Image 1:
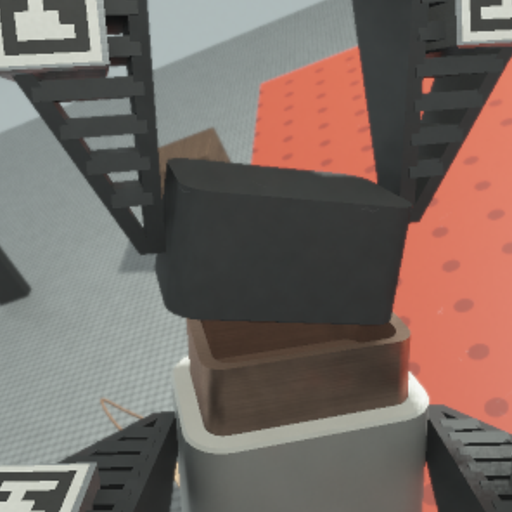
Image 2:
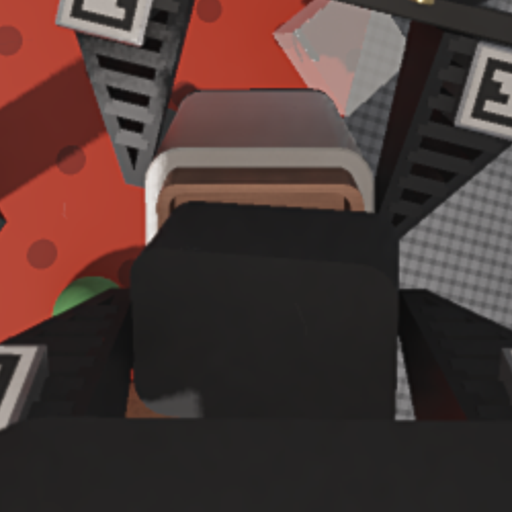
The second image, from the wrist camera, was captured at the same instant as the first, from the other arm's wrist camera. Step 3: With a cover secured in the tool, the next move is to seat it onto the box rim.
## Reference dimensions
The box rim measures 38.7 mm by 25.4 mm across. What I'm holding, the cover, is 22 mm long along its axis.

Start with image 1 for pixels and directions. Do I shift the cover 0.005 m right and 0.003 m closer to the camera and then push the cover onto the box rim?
No. Swing the cover's rear end 9° left and 6° closer to the camera, pivoting on its leading end. Then make that move, and guide it straight on.

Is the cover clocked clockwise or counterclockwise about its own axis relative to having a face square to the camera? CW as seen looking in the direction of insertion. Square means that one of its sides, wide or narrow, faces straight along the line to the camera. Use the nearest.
counterclockwise
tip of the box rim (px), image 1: (294, 320)
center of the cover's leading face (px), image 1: (269, 292)
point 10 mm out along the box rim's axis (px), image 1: (293, 272)
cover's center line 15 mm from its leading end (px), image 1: (280, 216)
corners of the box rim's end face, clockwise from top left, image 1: (183, 304), (364, 280), (418, 338), (202, 372)
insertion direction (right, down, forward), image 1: [0.02, 0.95, 0.31]
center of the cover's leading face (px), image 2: (280, 280)
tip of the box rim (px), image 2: (259, 250)
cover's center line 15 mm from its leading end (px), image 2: (266, 321)
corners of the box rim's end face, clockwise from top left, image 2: (155, 184), (364, 184), (363, 317), (157, 315)
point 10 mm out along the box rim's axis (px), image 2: (260, 271)
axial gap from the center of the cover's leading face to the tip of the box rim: 0.005 m
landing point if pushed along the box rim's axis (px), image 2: (280, 271)
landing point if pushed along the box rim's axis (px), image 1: (269, 314)

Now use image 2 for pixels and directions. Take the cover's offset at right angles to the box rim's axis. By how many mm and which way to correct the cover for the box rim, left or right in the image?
4 mm left

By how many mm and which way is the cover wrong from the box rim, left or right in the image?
4 mm right
